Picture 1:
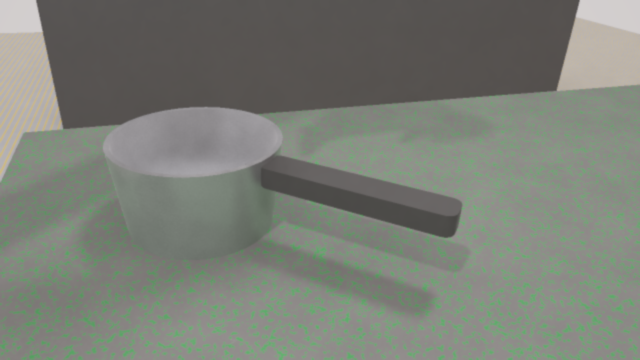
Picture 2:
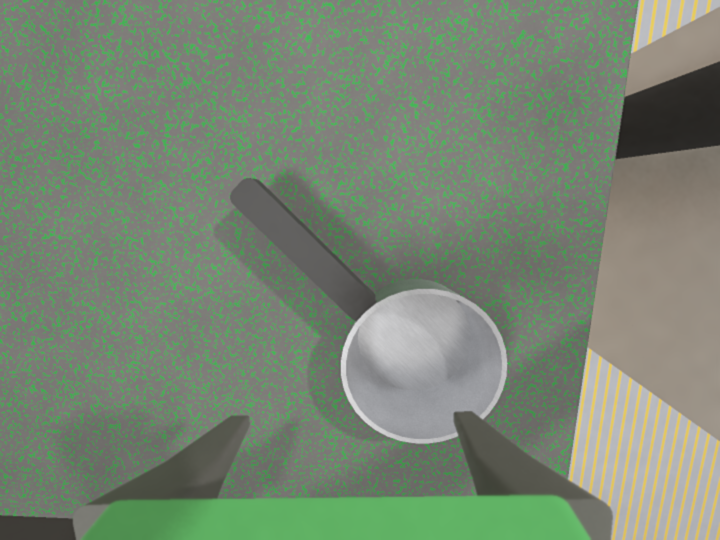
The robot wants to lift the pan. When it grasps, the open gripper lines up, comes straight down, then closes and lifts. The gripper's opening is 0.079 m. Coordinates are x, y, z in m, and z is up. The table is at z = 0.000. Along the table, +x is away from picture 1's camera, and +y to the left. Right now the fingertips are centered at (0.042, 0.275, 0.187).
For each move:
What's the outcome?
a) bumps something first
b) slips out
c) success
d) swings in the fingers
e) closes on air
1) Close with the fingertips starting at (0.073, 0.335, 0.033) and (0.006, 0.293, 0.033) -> c
